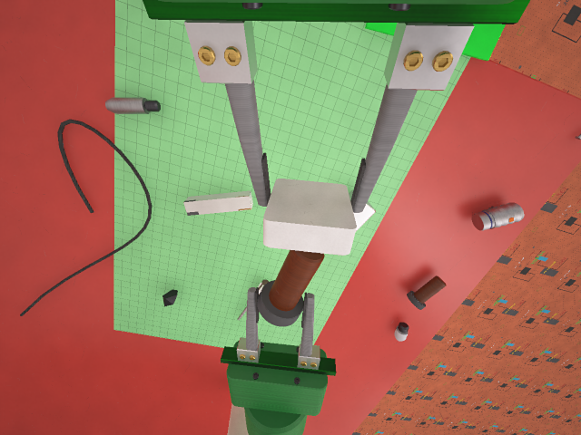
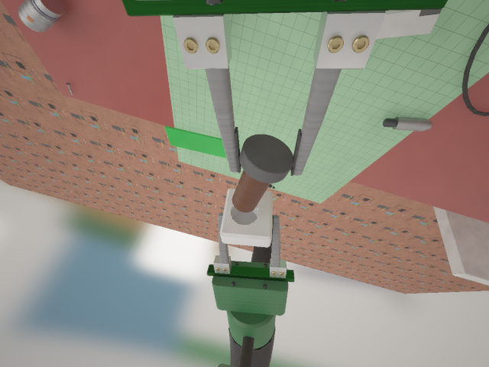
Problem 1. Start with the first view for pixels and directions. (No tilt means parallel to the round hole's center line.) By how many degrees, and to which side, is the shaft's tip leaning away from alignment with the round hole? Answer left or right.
16 degrees, right
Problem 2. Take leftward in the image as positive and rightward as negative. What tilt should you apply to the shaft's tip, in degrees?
16°
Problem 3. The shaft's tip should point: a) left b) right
a
